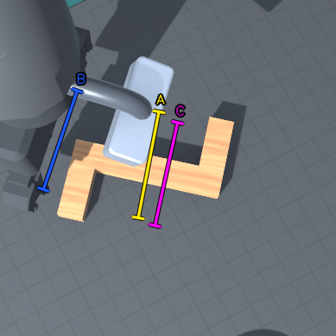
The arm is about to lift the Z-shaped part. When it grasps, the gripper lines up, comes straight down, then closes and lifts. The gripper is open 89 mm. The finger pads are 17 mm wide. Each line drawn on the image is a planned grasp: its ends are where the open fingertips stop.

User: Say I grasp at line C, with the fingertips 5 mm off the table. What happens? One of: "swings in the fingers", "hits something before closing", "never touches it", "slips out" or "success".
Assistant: success
